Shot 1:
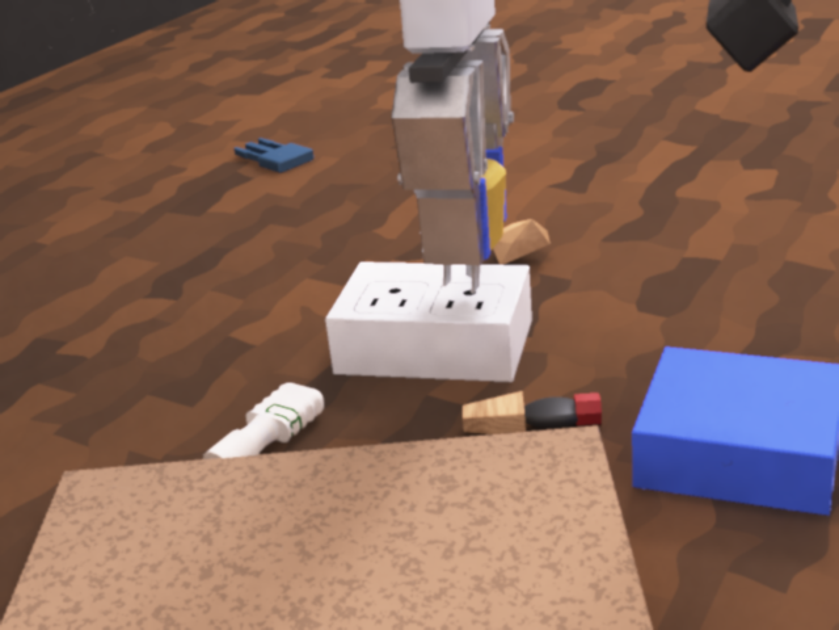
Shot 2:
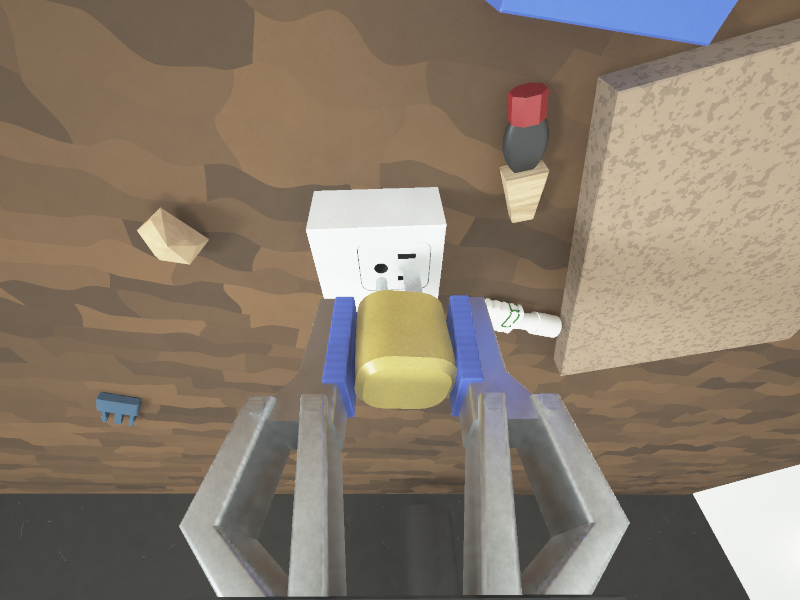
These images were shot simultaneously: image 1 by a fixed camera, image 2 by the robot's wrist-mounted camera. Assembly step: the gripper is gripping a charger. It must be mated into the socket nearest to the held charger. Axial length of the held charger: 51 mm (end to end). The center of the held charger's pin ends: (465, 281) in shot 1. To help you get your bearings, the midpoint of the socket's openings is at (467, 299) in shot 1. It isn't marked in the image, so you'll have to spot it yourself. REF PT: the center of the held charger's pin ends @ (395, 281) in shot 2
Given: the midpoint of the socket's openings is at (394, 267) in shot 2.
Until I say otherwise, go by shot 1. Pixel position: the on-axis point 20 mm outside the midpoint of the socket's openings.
(463, 256)

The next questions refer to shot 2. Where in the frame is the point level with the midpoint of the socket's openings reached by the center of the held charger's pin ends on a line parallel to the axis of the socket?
(394, 267)

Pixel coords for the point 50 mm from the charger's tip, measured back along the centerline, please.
(406, 386)

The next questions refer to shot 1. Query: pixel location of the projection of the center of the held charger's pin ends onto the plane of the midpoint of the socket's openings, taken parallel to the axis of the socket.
(467, 299)

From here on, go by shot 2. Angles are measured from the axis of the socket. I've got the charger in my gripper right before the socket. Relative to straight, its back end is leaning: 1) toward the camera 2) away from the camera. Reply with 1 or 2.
1

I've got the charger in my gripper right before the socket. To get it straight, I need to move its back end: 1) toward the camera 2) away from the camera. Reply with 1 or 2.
2

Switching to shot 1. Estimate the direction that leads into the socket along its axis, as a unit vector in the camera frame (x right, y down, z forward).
[0.09, 0.88, 0.46]

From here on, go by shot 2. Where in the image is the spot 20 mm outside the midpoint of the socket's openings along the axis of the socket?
(396, 303)

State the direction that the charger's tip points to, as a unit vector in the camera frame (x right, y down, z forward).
[-0.08, -0.68, 0.73]

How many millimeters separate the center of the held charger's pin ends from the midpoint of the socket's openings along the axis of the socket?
8.4 mm

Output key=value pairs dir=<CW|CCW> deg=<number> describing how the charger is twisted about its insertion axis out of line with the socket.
dir=CW deg=10

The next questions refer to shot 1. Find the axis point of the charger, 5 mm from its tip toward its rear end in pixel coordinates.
(465, 271)

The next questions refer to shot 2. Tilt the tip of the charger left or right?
Right

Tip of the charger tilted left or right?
Left

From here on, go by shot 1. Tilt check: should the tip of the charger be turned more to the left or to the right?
right

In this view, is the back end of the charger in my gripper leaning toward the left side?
No
